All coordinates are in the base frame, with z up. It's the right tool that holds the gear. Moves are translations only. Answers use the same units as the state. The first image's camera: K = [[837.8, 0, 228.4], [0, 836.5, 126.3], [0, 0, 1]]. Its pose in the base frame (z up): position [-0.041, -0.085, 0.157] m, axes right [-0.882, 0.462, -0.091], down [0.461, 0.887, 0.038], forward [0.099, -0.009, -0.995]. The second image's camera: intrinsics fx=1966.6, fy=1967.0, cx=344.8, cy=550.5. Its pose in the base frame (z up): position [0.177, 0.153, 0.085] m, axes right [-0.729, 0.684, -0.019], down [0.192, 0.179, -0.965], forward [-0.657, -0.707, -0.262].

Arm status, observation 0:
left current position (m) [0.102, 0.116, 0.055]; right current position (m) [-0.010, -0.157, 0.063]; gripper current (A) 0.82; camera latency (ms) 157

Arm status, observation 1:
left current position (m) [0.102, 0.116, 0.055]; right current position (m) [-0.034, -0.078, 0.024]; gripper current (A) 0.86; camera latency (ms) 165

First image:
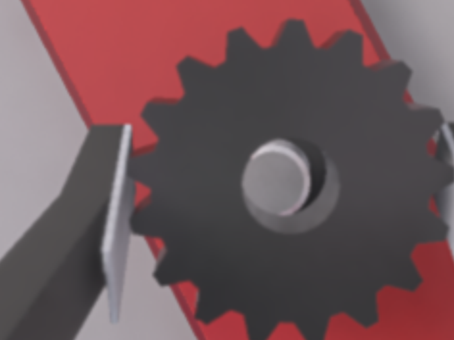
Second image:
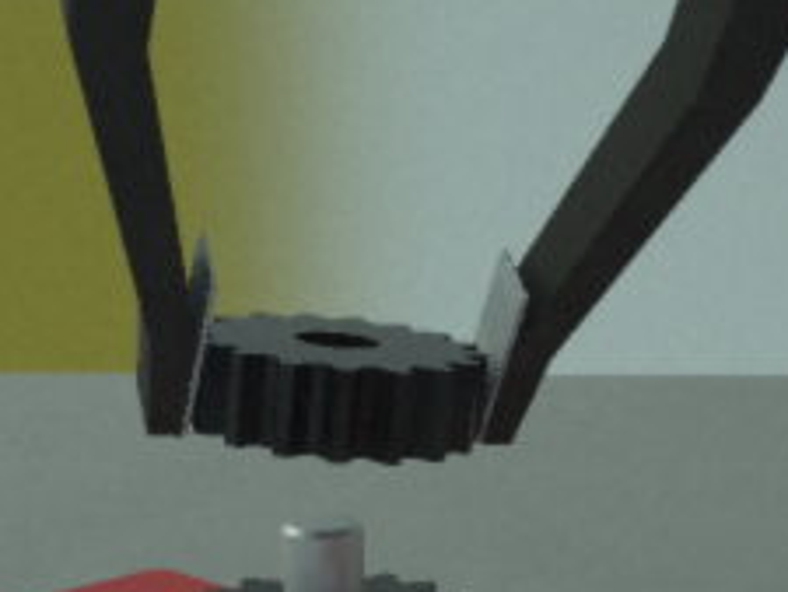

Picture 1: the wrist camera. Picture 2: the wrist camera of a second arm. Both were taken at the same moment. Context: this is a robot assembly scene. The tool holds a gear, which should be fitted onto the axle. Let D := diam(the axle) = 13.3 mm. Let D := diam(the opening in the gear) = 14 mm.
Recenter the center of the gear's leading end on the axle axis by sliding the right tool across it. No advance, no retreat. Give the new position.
[-0.030, -0.076, 0.024]
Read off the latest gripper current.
0.86 A
